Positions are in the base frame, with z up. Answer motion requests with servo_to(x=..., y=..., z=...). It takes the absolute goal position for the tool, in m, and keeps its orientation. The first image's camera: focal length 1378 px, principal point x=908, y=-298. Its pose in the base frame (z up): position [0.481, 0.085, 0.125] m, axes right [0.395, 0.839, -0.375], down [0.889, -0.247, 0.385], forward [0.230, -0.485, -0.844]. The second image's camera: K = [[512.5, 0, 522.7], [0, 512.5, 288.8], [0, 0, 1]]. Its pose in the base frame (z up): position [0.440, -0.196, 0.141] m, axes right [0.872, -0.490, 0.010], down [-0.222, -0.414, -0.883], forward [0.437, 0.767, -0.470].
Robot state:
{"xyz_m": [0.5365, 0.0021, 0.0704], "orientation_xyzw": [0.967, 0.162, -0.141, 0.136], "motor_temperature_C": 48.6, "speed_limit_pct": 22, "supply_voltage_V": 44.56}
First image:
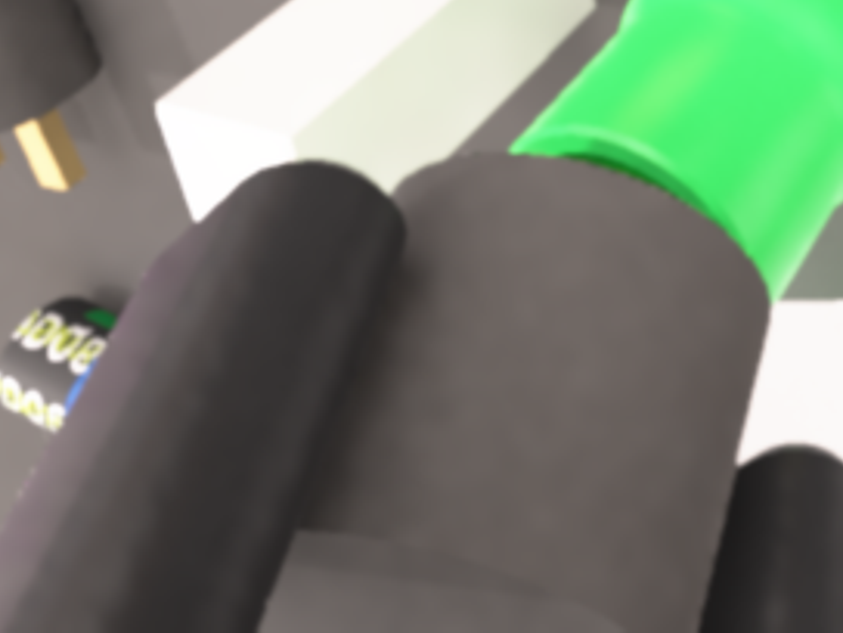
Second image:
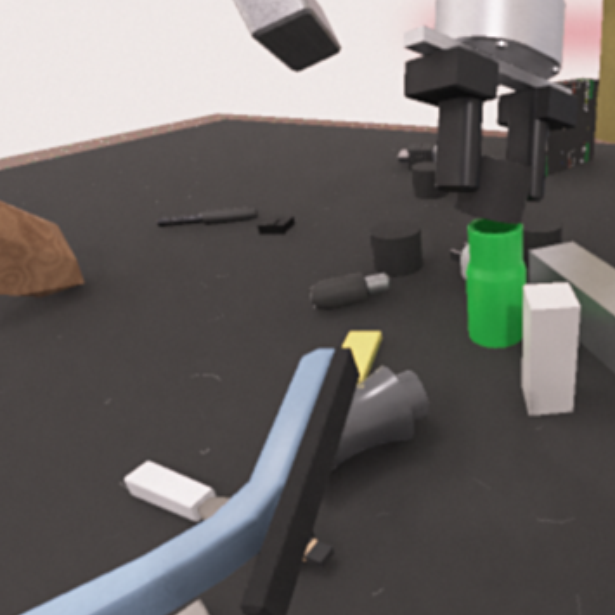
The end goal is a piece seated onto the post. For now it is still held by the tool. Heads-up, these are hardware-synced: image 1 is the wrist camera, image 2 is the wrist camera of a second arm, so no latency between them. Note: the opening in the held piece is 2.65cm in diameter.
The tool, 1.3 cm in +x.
servo_to(x=0.5495, y=0.0021, z=0.0704)

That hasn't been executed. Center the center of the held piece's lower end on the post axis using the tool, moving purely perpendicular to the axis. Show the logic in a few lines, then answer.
Now at [0.5365, 0.0021, 0.0704]
Move by [0.0031, -0.0010, 0.0000]
x: 0.5365 + 0.0031 = 0.5396
y: 0.0021 - 0.0010 = 0.0011
z: 0.0704 + 0.0000 = 0.0704
So: servo_to(x=0.5396, y=0.0011, z=0.0704)
